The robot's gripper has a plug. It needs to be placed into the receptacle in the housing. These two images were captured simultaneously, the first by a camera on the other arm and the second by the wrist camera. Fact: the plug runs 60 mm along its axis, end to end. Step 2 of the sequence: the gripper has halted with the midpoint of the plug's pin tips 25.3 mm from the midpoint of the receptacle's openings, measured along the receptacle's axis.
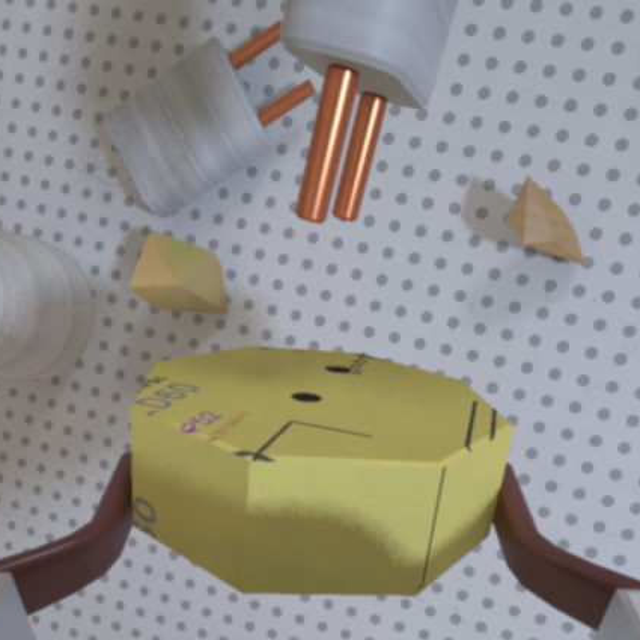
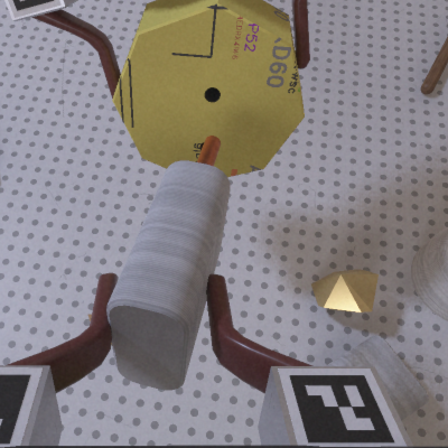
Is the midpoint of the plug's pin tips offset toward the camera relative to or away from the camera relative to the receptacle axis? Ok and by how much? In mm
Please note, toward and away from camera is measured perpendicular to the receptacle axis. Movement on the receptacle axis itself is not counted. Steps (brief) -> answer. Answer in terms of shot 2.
Shot 2: leading end at (210, 170), receptacle at (209, 122)
Shot 1: leading end at (328, 219), receptacle at (323, 382)
Let g be the gap along the axis, d the offset away from shot 2's camera, and s the offset to the right in shot 2
s ≈ 1.3 mm
In shot 2 it looks 12.6 mm out along the axis: 0.55 g + 0.83 d - 0.01 s = 12.6
In shot 1 it looks 24.0 mm out along the axis: 0.96 g + 0.27 d + 0.06 s = 24.0
Solving: g = 25.4 mm, d = -1.6 mm
So: toward, 1.6 mm
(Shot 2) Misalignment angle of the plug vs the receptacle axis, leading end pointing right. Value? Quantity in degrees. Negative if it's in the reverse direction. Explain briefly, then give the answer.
Leading end at (210, 170)
50 mm back along its center line: (160, 313)
If it were straight, that would be at (197, 320)
The difference has a component of 37.2 px left
At about 4.63 px/mm, that's 37.2 / 4.63 = 8.0 mm
Its rear end leans asin(8.0 / 50) = 9° that way, so its leading end points right
So: 9
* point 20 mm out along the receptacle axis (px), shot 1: (335, 257)
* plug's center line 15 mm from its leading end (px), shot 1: (355, 108)
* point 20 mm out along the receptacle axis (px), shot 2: (205, 162)
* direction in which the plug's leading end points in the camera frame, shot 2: [0.25, -0.76, 0.60]
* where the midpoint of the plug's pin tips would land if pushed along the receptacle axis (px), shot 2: (214, 118)
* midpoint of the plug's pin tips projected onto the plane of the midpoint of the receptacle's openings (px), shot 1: (313, 383)
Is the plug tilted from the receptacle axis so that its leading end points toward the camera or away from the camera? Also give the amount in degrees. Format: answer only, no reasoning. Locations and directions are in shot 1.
away, 3°
